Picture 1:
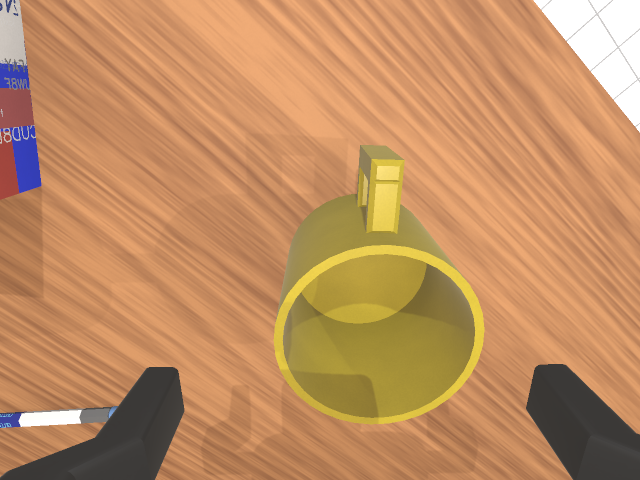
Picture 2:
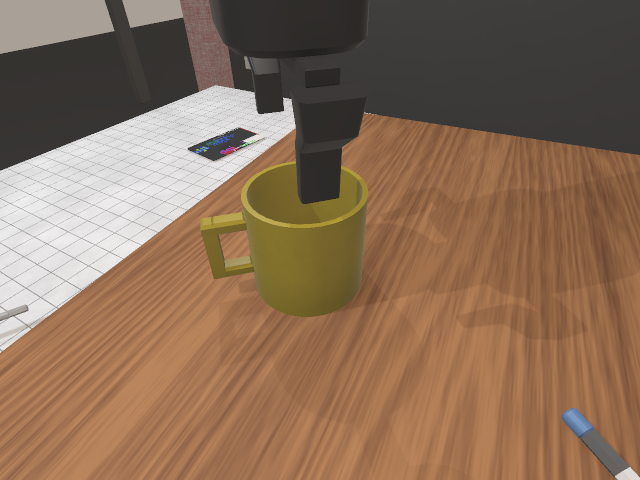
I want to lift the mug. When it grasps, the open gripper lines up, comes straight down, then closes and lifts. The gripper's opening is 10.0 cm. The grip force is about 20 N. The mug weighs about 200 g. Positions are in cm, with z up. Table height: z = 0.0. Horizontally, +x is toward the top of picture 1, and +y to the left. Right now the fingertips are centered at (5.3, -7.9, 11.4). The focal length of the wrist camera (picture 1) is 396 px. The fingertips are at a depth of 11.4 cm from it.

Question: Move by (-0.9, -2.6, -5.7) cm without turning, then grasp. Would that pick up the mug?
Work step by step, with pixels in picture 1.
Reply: Open fingertips: (288, 314) and (522, 312)
Their height above the table: 5.8 cm
Way in: a finger hits the mug at (284, 324).
Answer: No.

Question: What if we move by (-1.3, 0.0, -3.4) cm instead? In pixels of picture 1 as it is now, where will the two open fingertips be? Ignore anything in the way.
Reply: (215, 354) and (478, 352)
